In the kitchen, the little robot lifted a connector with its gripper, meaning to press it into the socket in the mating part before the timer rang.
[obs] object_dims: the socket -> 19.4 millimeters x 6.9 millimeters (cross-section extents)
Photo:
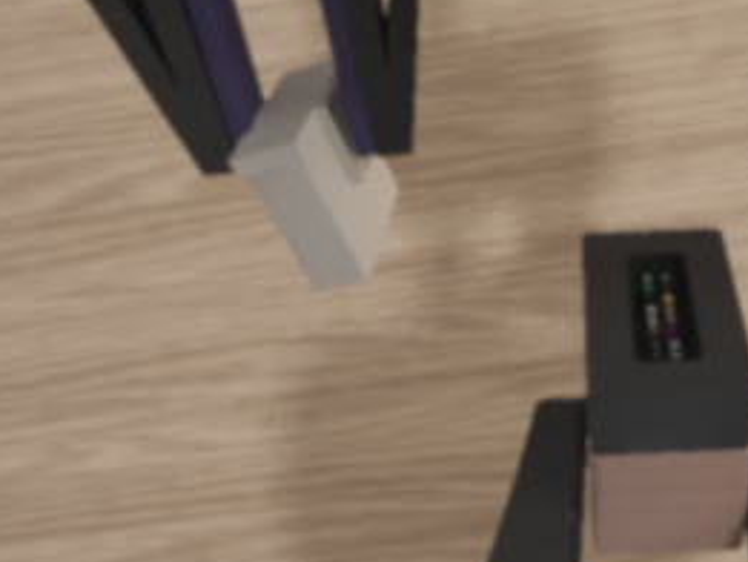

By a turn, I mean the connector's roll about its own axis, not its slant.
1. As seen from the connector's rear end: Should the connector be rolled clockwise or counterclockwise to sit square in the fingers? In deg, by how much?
9 degrees counterclockwise

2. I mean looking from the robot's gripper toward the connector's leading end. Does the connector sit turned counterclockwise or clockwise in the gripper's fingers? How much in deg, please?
9 degrees clockwise

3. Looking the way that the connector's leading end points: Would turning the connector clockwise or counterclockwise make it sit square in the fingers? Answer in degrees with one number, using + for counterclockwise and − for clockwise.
9
